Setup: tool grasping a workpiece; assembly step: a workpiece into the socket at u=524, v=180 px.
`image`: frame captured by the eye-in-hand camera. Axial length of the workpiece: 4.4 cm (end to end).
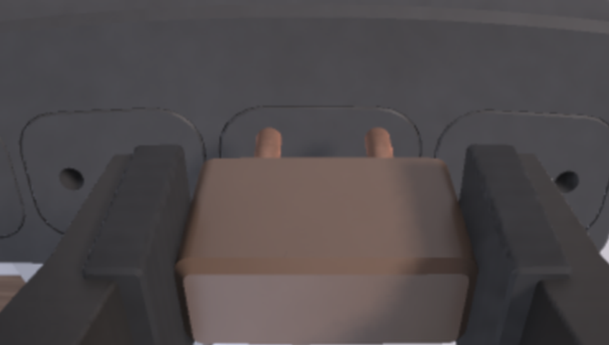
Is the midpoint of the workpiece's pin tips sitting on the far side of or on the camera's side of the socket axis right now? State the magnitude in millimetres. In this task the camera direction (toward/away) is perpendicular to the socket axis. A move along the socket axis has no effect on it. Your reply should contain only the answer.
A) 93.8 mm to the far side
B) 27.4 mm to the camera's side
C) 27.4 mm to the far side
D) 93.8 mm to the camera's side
B
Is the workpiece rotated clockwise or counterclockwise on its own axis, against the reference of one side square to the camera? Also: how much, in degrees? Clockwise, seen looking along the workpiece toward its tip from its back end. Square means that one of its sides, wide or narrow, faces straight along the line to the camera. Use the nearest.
clockwise, 1°
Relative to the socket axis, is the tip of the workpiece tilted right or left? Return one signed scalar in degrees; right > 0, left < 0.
0
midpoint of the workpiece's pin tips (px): [323, 137]
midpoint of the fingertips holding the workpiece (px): [325, 224]
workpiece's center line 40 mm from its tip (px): [325, 289]
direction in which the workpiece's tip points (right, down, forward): [0.02, -0.62, 0.78]
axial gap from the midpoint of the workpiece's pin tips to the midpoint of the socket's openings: 8.9 mm
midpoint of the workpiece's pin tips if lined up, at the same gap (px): [536, 205]
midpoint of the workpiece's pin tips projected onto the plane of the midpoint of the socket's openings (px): [322, 113]
